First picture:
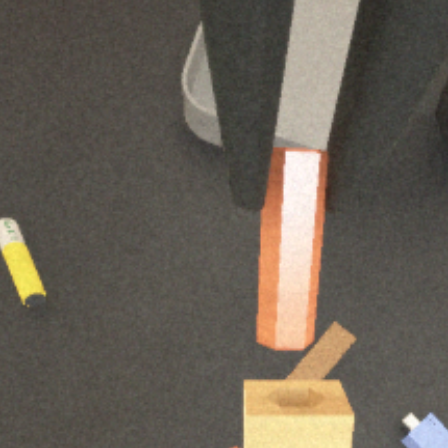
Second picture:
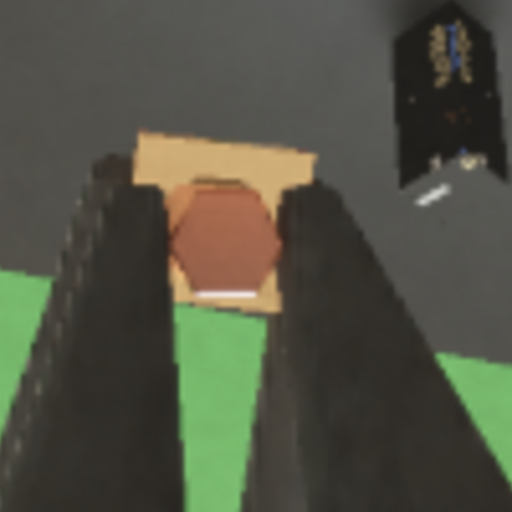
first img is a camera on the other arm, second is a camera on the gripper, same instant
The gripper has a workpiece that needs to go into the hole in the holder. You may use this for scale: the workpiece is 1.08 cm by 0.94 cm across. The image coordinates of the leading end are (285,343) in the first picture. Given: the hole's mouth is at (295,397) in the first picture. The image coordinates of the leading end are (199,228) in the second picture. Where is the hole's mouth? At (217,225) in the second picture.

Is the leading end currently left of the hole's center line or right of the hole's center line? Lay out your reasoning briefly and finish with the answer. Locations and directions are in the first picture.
Leading end at (285,343), hole at (295,397)
Gap along the axis ≈ 10.5 mm
Pushed straight in, it lands at (283,397)
Its miss has a component of 12.6 px left
Scale that way ≈ 5.01 px/mm
Offset = 12.6 / 5.01 = 2.5 mm
=> Left

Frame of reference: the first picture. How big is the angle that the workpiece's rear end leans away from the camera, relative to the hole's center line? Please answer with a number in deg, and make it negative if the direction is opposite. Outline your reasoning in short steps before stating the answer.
If it were straight, the workpiece would be seen about 74° from end-on
It's seen about 76° from end-on
Its rear end leans 76 - 74 = 2° away from the camera, so its leading end points toward the camera
=> +2
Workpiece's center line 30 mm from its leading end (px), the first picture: (296,154)
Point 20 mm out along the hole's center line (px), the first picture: (301,290)
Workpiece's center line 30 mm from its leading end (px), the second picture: (226,243)
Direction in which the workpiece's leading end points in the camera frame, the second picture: [-0.06, -0.17, 0.98]
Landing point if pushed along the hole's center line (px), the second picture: (195,221)
